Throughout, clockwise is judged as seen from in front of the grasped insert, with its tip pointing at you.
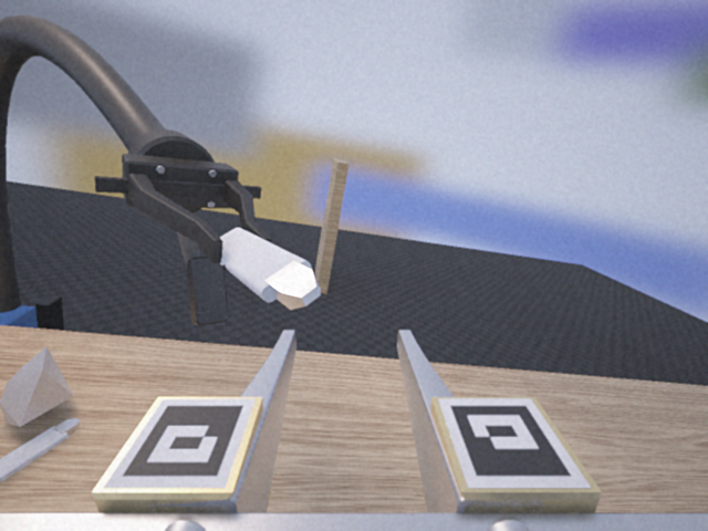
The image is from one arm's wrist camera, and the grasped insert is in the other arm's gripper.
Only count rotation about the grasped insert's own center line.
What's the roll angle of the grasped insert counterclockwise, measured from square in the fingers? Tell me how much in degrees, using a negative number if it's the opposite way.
+30.3
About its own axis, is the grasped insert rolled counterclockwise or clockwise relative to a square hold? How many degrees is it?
counterclockwise, 30.3°
